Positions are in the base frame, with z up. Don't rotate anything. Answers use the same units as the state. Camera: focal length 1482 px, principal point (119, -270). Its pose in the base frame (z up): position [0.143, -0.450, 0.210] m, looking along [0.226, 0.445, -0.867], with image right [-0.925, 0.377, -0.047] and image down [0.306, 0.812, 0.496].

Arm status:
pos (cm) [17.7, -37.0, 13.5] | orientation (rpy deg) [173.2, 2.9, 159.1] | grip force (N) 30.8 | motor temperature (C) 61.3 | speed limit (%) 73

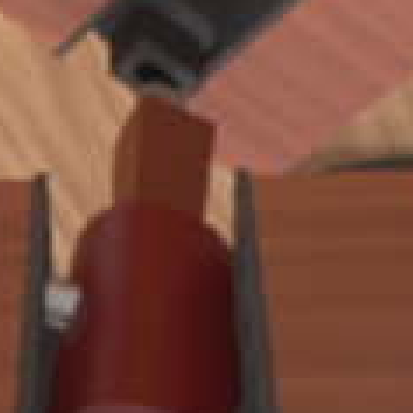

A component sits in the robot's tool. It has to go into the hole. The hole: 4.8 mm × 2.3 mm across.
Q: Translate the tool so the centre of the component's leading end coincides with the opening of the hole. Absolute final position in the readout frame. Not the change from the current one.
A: [17.8, -37.0, 13.2]
